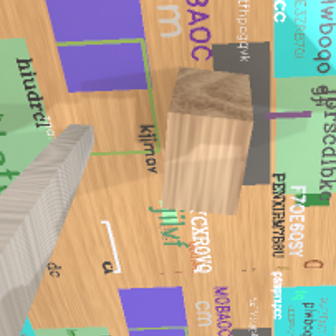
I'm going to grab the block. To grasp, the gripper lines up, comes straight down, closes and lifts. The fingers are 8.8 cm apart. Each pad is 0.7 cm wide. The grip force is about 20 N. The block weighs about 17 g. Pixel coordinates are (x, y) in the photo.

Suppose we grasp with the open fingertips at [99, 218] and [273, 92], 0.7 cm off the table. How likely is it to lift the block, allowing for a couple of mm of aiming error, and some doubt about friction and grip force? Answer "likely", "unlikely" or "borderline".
borderline
